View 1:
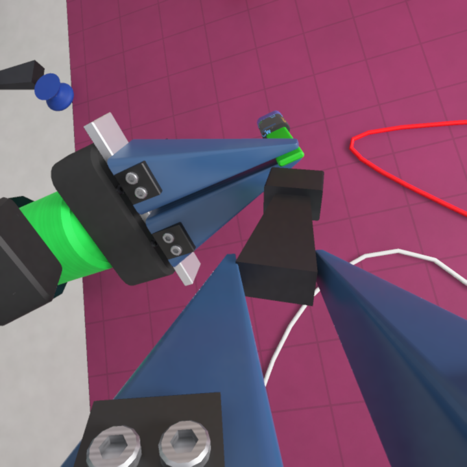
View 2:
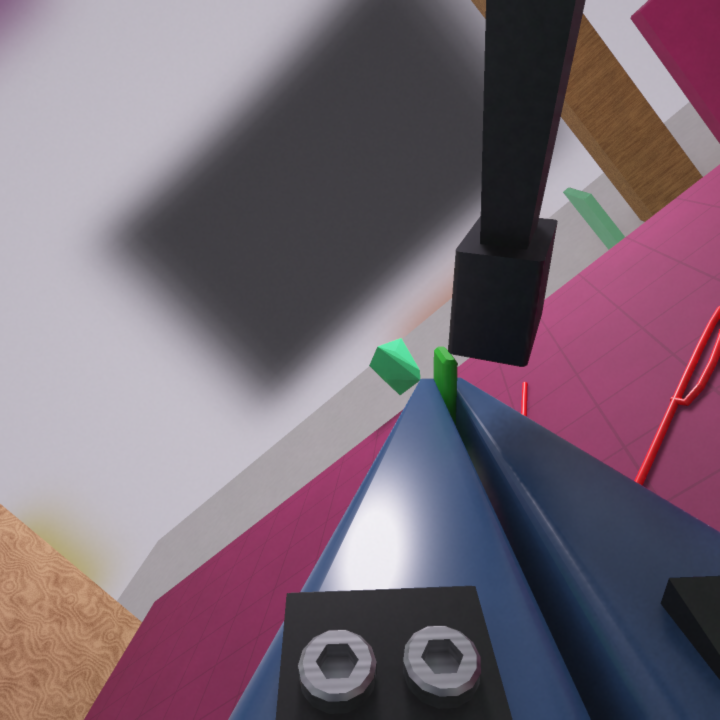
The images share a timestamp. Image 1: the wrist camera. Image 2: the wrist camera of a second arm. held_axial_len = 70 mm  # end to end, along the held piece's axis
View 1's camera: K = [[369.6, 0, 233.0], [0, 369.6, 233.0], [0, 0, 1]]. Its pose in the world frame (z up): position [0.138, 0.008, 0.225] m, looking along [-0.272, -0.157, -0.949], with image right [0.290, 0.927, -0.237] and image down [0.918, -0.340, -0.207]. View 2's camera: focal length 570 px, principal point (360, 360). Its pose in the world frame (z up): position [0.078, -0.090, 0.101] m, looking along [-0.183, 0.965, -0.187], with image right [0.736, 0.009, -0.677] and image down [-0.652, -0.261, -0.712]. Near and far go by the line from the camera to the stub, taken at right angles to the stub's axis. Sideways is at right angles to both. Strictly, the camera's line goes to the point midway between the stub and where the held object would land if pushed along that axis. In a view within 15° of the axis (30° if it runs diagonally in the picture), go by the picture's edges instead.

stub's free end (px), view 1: (291, 159)
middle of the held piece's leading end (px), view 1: (296, 183)
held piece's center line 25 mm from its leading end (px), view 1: (290, 210)
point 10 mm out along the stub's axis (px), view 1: (295, 166)
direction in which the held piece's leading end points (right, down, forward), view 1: [0.23, -0.54, 0.81]
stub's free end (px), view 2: (445, 352)
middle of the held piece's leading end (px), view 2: (497, 332)
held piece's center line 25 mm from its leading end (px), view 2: (514, 200)
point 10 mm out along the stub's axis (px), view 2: (446, 301)
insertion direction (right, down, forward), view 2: [0.01, 0.97, 0.26]
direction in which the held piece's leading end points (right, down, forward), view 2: [0.01, 0.86, 0.51]
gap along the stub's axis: 4.3 mm
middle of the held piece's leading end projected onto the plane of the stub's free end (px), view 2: (496, 354)
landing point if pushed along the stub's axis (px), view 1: (294, 180)

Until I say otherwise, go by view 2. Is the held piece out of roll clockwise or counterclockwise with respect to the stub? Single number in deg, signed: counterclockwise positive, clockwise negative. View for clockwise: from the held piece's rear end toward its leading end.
-24

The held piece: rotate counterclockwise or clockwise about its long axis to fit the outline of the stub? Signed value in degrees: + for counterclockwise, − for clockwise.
24

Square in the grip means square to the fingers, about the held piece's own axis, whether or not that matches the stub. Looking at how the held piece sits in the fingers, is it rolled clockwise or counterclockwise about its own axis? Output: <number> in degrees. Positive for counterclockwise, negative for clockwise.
1

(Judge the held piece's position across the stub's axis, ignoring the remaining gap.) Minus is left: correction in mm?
-9.7 mm

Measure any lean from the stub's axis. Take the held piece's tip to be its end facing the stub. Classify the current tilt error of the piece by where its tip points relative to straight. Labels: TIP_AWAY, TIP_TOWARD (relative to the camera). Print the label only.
TIP_AWAY

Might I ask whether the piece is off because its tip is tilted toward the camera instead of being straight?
No

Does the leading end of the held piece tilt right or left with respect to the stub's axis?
left

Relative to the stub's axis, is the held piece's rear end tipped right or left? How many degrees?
3 degrees right
